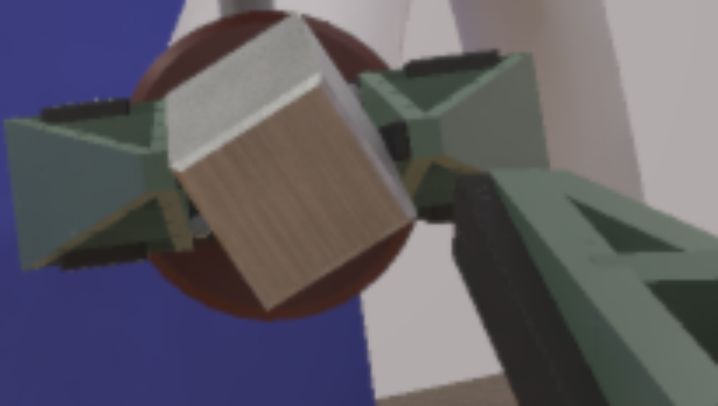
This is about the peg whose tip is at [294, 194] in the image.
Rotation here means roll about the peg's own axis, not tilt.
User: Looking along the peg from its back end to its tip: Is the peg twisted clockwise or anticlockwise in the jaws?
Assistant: Clockwise
